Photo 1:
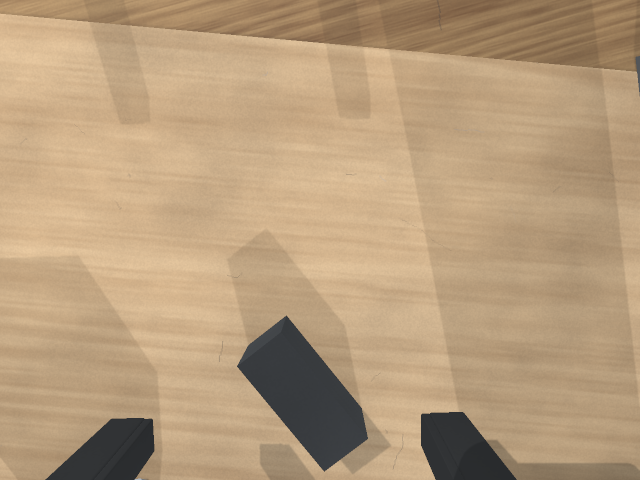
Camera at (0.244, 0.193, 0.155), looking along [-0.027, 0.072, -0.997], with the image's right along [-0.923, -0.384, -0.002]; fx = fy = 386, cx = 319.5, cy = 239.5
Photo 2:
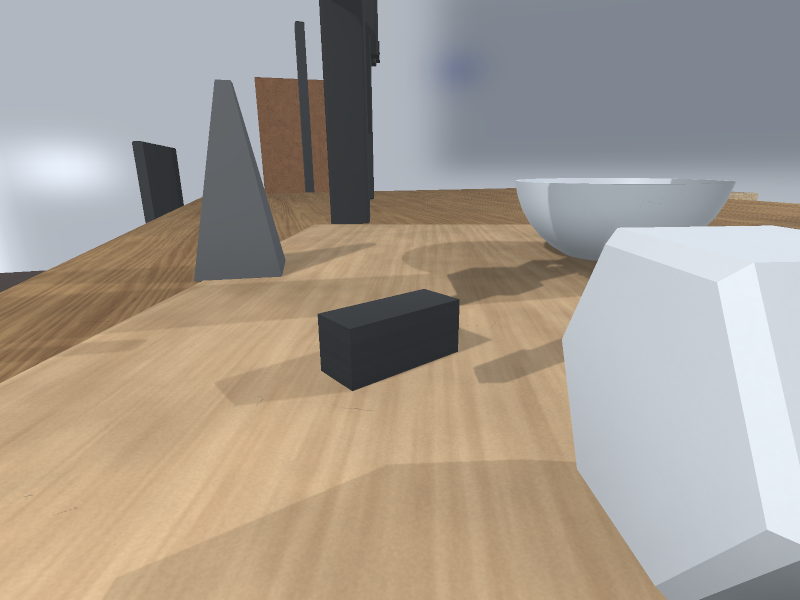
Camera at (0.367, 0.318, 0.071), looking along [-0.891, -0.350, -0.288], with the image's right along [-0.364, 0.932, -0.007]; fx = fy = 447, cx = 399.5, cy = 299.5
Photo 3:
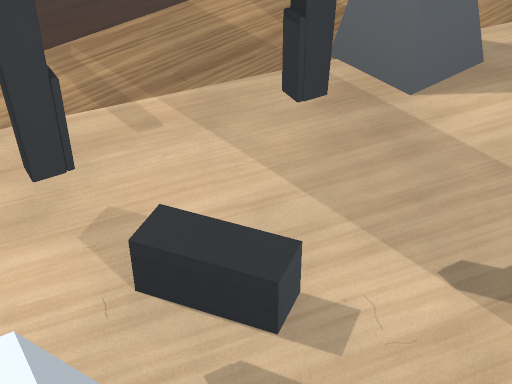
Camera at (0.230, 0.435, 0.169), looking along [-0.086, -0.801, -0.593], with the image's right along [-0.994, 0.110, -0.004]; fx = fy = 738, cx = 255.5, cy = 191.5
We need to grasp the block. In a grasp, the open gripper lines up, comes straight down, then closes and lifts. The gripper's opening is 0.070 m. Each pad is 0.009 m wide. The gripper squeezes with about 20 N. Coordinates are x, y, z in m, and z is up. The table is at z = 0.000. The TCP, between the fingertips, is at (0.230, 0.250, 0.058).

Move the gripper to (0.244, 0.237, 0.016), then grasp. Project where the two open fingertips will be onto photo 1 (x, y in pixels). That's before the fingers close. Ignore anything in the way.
(181, 323) and (371, 319)

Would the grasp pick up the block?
No.

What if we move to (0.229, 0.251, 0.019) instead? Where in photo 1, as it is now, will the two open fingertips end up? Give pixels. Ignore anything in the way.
(202, 375) and (395, 371)

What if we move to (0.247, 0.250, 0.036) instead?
(132, 374) and (353, 370)
